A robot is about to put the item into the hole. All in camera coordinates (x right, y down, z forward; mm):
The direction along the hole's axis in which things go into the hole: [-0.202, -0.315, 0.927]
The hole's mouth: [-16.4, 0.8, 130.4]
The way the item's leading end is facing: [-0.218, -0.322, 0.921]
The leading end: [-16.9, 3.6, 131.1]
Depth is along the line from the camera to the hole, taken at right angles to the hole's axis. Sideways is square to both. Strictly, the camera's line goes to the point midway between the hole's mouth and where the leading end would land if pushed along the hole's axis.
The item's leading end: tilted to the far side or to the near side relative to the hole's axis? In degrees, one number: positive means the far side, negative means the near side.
-0.6

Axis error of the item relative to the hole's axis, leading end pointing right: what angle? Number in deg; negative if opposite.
-0.8

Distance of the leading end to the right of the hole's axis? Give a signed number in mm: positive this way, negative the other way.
-1.1

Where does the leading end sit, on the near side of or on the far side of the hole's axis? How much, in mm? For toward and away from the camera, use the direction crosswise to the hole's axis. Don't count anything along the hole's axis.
2.7 mm to the far side
